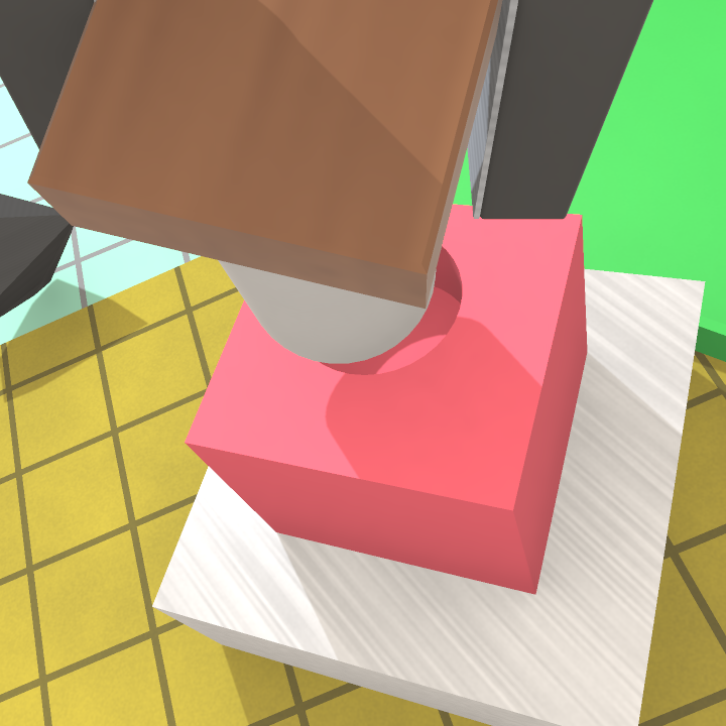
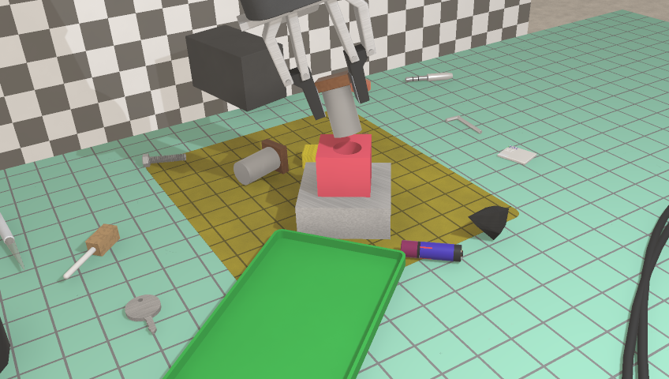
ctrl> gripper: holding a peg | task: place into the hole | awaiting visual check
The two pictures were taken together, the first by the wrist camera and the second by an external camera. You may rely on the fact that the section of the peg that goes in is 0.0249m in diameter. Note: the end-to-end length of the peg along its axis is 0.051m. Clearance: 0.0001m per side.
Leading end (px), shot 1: (339, 270)
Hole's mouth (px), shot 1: (375, 298)
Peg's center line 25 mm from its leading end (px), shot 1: (318, 190)
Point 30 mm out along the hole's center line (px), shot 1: (315, 154)
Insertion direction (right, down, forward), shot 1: [0.24, 0.49, 0.84]
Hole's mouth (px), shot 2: (347, 147)
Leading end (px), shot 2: (348, 133)
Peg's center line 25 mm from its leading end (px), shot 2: (340, 105)
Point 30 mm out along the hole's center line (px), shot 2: (346, 116)
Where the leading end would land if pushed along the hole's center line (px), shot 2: (348, 145)
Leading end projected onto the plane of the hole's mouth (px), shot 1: (362, 320)
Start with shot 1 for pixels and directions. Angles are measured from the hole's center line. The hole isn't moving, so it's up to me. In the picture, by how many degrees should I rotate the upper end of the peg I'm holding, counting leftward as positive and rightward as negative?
3.6°
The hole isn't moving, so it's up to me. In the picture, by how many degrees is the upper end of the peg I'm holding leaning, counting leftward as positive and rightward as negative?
-3.6°
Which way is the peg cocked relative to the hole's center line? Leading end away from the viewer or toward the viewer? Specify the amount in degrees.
19.6 degrees away
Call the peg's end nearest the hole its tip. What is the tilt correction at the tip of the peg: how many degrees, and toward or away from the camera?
19.6° toward the camera
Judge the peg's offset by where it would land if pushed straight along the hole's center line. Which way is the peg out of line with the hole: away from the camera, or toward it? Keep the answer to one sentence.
It is out of line toward the camera.
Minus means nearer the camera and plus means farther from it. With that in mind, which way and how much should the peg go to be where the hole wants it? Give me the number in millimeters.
+2.8 mm
